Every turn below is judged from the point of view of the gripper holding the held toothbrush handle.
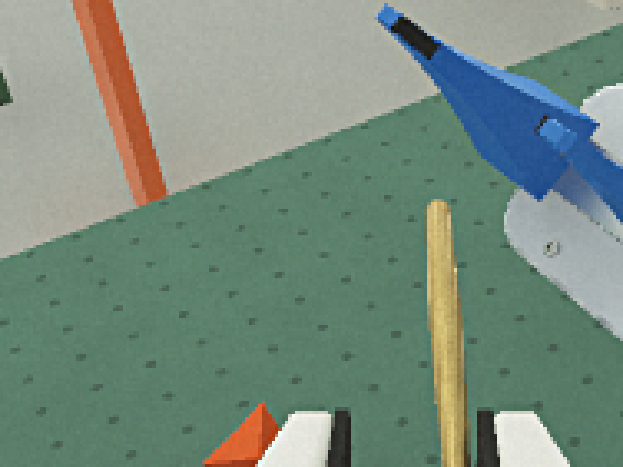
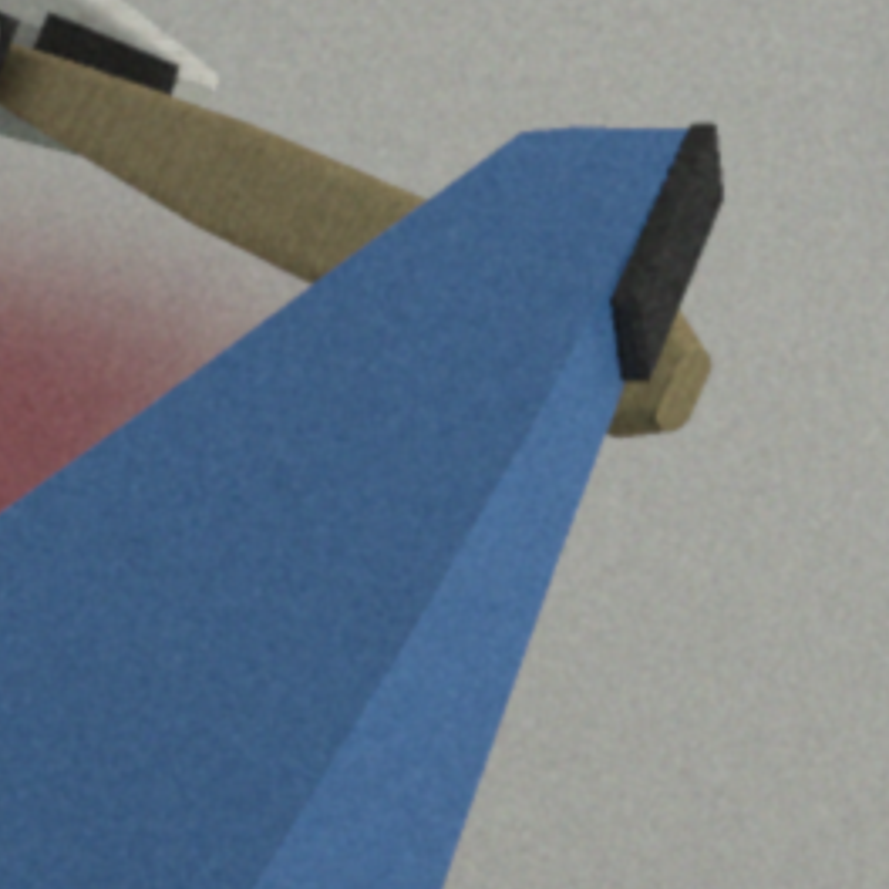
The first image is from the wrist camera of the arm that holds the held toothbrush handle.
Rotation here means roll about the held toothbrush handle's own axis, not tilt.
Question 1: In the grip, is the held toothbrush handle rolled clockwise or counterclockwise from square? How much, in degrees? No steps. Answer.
Counterclockwise, 7 deg

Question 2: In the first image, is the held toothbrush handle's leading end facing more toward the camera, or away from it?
Away

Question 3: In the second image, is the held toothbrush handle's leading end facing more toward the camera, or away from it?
Toward
